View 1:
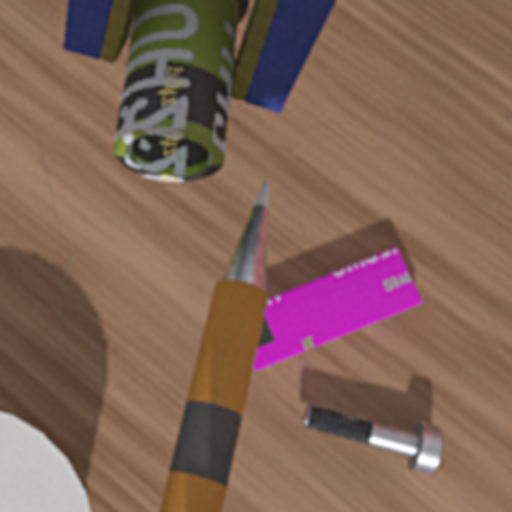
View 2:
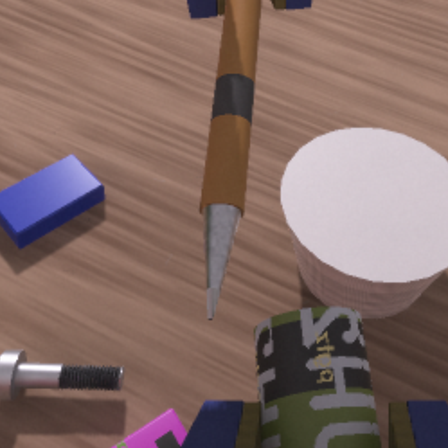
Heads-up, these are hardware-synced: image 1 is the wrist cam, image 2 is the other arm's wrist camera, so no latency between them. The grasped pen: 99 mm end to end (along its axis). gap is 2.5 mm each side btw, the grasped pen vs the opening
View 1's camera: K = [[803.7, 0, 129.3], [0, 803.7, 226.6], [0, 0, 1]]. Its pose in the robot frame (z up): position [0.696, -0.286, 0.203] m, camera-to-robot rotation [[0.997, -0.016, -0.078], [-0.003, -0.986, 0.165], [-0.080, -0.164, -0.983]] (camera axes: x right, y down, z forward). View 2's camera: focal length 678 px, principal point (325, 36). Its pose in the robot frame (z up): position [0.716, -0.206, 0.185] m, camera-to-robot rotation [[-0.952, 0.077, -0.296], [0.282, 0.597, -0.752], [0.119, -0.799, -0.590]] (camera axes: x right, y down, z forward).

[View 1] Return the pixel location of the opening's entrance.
(168, 155)
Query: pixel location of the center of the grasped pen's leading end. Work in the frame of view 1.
(266, 182)
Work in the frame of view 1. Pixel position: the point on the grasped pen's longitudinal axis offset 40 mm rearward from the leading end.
(201, 463)
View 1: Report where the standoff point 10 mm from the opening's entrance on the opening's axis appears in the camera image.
(160, 218)
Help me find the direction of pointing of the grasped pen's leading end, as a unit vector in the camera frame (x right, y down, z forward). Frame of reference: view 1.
[0.27, -0.88, 0.39]
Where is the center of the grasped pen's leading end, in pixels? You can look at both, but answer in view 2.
(210, 319)
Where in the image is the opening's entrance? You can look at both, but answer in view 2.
(307, 324)
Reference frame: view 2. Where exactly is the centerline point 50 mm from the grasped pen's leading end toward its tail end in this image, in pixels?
(238, 51)
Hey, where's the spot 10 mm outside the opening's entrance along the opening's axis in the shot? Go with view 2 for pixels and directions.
(300, 258)
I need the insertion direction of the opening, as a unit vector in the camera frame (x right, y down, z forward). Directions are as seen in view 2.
[0.13, 0.78, -0.61]
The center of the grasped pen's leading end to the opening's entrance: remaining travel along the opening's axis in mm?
2.3 mm
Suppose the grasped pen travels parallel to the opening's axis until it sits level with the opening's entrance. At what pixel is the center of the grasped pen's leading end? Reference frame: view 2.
(210, 335)
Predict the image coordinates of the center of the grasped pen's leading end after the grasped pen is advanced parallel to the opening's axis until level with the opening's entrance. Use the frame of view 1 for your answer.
(267, 168)
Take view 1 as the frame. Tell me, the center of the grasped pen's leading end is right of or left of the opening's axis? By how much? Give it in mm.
right, 14.3 mm
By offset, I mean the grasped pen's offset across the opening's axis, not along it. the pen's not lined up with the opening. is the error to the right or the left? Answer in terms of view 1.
to the right
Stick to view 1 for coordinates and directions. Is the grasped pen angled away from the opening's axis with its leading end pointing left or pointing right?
right
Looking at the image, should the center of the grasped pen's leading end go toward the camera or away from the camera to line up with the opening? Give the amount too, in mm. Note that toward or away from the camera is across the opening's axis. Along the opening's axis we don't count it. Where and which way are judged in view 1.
toward, 0.9 mm
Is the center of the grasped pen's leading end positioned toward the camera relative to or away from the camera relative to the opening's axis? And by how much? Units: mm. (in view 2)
toward, 0.6 mm
